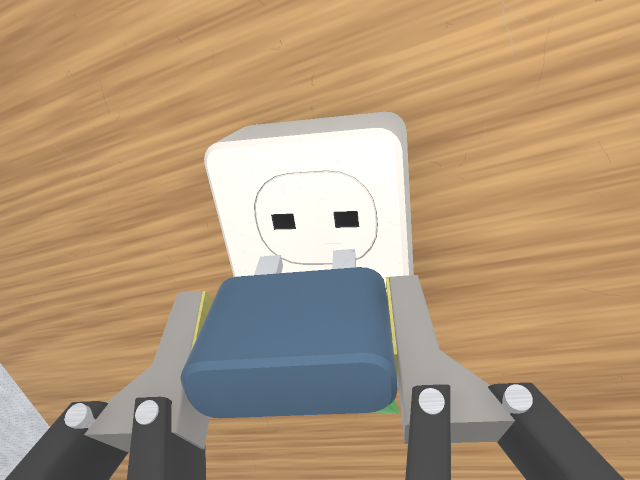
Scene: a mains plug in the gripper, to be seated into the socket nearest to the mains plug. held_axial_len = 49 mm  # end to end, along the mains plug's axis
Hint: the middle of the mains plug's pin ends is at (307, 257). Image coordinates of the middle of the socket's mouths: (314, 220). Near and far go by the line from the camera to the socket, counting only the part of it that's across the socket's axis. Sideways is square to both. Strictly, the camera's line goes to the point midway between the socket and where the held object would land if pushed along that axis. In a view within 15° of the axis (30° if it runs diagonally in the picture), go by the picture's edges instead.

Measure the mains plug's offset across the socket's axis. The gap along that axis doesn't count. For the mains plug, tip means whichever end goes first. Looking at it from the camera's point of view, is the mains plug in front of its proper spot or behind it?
behind

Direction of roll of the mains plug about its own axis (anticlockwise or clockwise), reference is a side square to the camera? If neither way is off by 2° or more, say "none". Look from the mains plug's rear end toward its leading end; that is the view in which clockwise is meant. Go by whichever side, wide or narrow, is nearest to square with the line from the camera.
anticlockwise

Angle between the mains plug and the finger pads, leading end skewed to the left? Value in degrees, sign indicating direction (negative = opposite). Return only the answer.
0
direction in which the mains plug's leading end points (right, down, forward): [0.06, -0.50, 0.86]
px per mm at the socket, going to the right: 3.0
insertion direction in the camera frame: [0.23, -0.44, 0.87]
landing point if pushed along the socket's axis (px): (322, 229)
